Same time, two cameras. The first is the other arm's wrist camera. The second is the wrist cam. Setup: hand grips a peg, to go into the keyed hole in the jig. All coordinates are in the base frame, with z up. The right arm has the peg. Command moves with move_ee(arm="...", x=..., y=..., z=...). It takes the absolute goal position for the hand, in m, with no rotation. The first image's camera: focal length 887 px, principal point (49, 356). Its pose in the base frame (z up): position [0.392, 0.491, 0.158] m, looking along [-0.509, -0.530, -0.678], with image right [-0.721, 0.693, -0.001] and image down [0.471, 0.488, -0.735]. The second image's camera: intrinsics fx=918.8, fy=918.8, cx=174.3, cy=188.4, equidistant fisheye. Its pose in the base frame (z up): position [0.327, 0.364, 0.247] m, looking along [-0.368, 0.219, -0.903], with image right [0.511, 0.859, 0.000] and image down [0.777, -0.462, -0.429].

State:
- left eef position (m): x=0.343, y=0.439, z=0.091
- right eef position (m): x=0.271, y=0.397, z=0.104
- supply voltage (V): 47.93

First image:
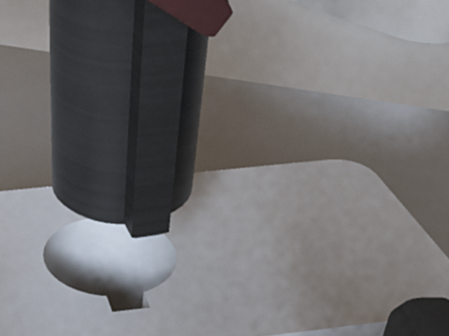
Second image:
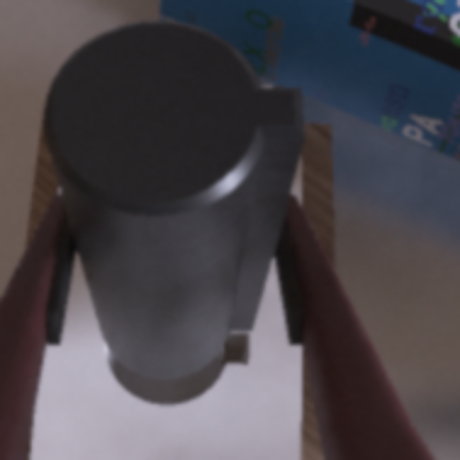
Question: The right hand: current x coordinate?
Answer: 0.271
